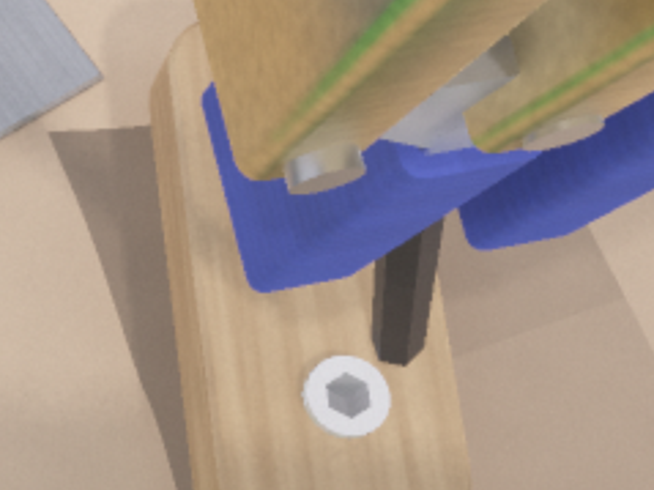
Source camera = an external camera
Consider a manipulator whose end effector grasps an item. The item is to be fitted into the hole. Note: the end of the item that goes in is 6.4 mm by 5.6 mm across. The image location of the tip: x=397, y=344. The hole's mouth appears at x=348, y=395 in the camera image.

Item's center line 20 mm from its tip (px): x=402, y=291
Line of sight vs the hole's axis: 27°
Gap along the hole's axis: 15.1 mm
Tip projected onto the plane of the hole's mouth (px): x=351, y=379
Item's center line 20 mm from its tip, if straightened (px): x=469, y=288
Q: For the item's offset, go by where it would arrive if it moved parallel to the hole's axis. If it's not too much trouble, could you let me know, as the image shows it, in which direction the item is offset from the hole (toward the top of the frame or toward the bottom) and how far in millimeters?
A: Toward the top of the frame, 2.2 mm
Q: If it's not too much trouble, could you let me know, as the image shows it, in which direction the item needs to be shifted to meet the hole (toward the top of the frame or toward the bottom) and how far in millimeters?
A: Toward the bottom of the frame, 2.2 mm
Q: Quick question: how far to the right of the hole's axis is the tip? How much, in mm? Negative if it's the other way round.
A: 0.7
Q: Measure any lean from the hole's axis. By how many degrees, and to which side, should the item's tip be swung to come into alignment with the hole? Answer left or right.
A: 21 degrees, left
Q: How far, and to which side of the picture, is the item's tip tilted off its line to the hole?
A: 21° to the right
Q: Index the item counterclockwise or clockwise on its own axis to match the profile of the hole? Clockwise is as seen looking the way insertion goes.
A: Clockwise
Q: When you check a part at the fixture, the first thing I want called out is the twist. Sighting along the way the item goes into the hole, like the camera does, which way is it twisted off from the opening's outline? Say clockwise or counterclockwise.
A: counterclockwise
